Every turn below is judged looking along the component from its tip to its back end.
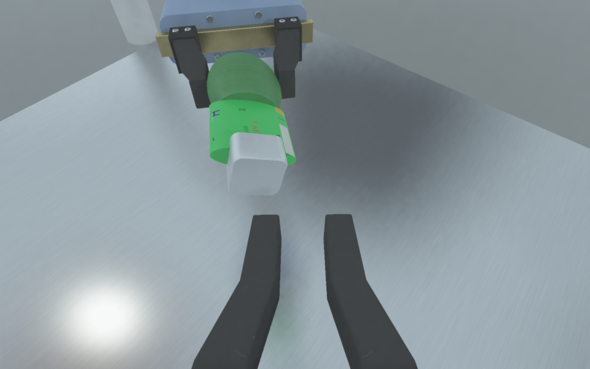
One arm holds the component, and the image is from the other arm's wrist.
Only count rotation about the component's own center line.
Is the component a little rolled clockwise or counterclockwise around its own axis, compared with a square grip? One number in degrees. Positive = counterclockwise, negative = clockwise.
-16
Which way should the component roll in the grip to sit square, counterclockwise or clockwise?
Counterclockwise
